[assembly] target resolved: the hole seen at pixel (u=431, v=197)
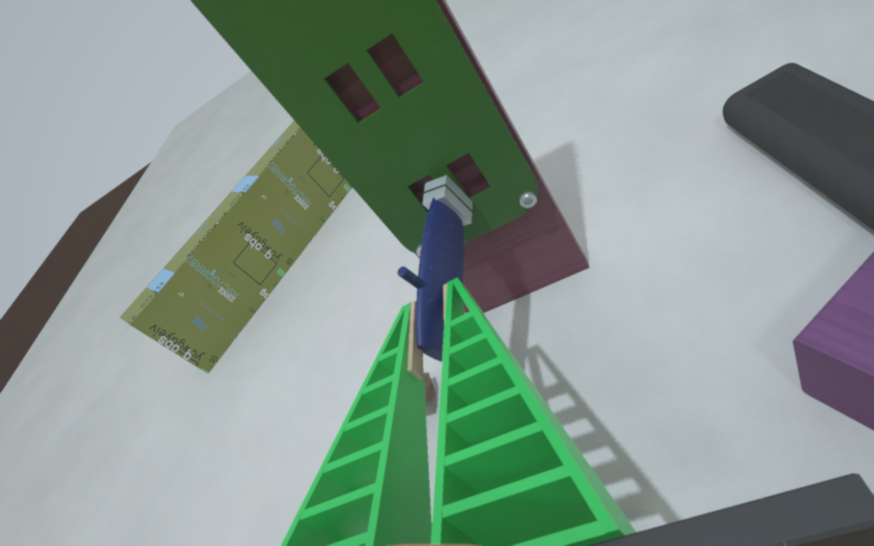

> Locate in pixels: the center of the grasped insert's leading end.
(449,191)
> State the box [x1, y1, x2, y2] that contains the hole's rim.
[407, 174, 454, 219]
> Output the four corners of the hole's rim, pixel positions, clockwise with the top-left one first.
(407,186), (429,174), (454,208), (432,219)
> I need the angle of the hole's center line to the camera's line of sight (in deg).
35°
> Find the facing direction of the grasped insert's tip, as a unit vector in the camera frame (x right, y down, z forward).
[0.09, -0.87, 0.48]
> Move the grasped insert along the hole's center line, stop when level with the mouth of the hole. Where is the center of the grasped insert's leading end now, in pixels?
(449,187)
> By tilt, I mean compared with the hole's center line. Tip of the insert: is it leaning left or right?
Right.
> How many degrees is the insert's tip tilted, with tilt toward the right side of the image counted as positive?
9°
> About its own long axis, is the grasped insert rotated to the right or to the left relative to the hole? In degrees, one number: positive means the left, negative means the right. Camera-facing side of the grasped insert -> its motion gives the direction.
3
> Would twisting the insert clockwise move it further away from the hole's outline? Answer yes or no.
No
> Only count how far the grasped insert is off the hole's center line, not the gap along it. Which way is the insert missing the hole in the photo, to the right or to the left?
It's missing it to the right.
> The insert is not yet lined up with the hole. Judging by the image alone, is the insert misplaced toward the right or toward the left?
Toward the right
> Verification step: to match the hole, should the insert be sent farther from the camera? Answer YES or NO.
YES
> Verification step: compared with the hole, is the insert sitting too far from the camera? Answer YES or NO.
NO
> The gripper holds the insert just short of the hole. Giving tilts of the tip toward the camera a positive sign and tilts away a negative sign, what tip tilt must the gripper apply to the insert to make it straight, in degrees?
-17°
